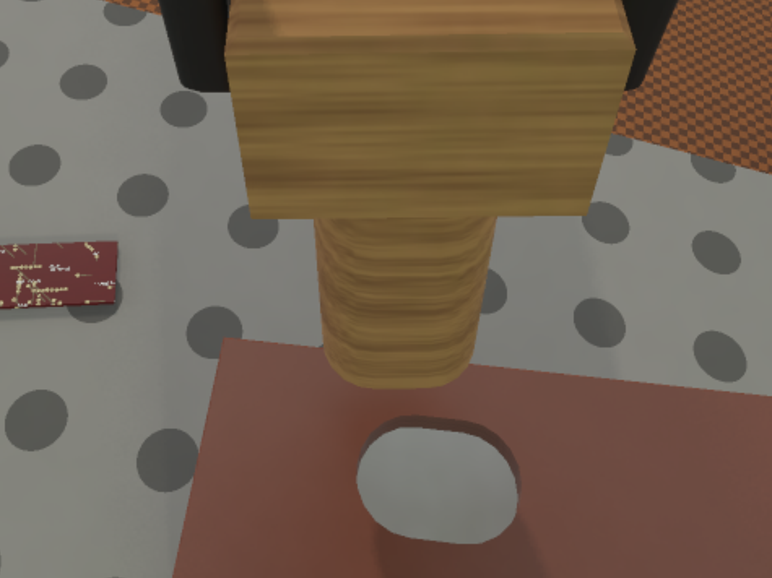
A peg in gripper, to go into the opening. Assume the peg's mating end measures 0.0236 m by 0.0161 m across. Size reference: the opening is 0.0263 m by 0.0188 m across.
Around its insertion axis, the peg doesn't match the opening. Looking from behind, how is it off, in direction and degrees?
Counter-clockwise by 7°
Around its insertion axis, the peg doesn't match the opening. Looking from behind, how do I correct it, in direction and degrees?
Clockwise by 7°
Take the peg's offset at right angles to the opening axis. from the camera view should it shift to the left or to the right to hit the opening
to the right
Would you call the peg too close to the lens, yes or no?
No
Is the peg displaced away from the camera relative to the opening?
Yes
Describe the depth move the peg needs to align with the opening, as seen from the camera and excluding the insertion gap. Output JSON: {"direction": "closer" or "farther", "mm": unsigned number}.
{"direction": "closer", "mm": 13}
